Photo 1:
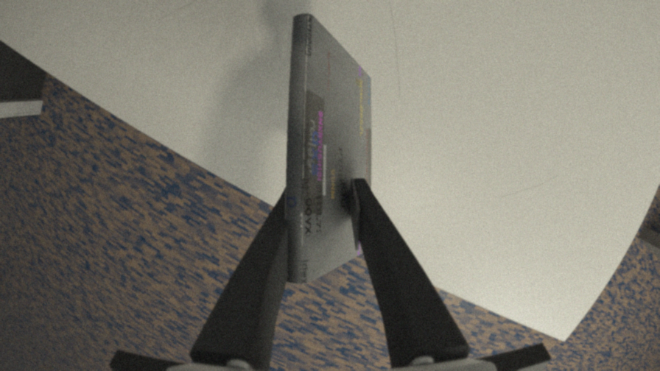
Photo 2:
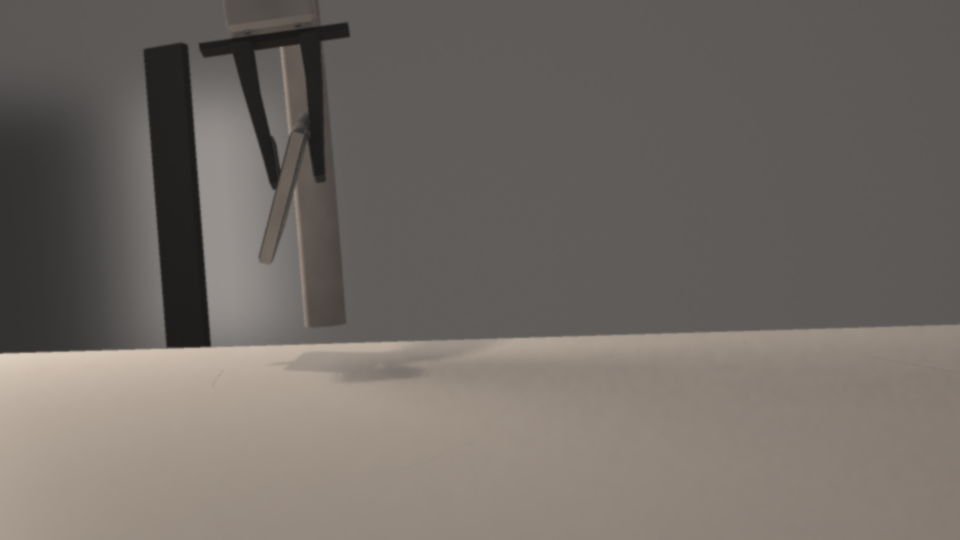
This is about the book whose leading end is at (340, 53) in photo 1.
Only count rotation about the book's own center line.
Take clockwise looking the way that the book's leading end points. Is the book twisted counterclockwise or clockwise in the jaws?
Counterclockwise
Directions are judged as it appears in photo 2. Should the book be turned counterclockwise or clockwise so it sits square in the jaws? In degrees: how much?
Counterclockwise, 24°
